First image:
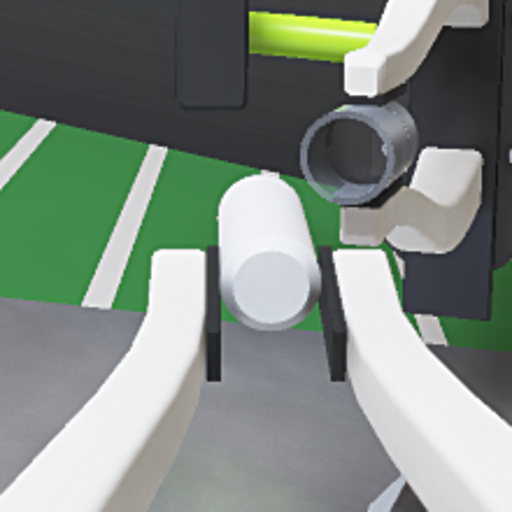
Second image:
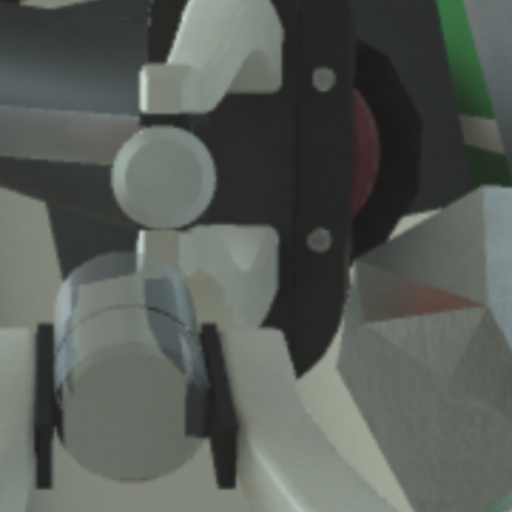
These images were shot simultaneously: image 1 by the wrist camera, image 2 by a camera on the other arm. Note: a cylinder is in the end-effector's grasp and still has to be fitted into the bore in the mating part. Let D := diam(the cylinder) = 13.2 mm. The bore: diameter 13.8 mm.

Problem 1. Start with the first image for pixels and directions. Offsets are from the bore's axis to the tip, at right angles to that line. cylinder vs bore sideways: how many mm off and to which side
8.3 mm, left

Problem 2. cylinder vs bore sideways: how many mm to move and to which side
8.3 mm, right

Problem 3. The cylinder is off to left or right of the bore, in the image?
Left

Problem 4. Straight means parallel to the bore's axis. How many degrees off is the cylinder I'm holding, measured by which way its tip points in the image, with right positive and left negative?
-18°

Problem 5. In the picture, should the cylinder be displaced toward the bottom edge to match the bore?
No

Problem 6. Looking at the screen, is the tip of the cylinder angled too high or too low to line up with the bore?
Too high

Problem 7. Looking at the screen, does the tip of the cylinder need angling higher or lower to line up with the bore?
Lower

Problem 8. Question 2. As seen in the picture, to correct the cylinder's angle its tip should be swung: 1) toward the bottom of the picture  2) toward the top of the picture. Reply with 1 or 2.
1
